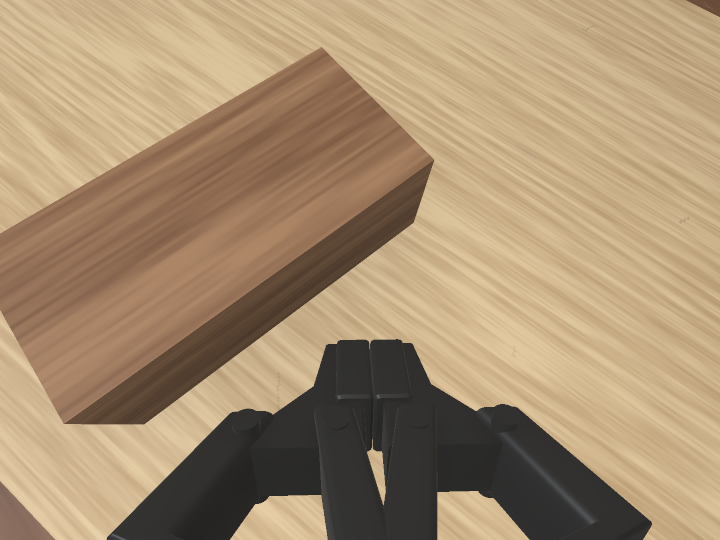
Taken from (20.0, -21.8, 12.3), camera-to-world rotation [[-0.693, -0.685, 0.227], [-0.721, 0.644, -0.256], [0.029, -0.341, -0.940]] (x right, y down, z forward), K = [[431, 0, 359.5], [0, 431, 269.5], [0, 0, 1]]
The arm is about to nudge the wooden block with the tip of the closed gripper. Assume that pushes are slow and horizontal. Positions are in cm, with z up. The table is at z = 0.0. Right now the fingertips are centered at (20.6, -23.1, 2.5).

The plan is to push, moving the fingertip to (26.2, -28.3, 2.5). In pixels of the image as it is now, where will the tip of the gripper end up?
(363, 93)

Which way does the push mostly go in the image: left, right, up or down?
up

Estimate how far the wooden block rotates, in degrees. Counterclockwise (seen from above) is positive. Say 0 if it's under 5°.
34
